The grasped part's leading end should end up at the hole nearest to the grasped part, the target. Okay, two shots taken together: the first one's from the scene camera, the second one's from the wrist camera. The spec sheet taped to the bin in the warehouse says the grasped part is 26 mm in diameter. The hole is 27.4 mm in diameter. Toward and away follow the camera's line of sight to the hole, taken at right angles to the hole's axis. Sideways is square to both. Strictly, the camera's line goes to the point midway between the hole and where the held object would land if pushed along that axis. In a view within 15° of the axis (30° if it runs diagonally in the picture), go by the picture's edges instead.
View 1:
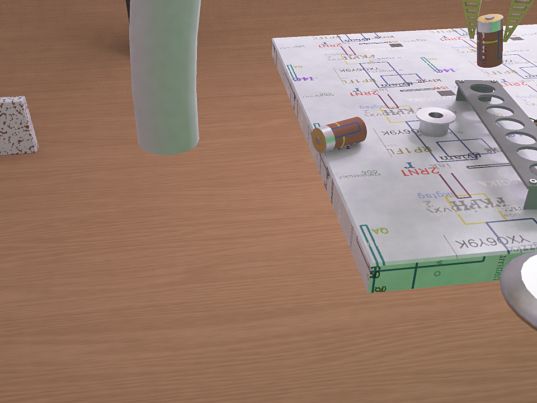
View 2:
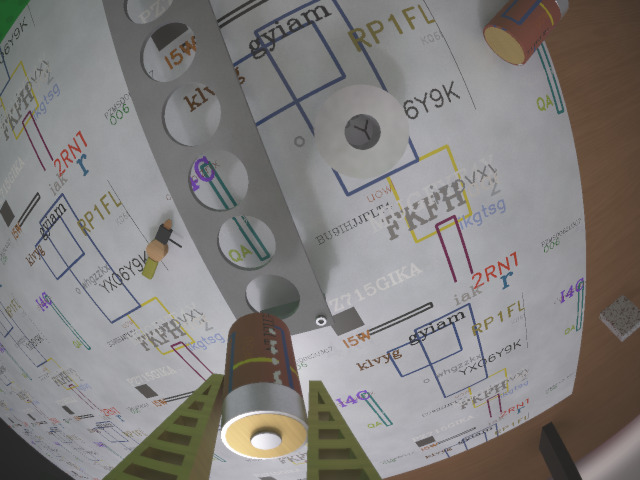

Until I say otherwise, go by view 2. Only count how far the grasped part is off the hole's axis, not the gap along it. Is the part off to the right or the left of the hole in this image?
The left

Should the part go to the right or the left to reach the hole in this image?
The right

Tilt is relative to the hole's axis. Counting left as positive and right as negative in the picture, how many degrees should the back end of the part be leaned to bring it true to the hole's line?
9°

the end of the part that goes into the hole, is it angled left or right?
left

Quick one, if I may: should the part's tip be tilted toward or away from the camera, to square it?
Toward

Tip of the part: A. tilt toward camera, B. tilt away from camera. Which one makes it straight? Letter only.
A
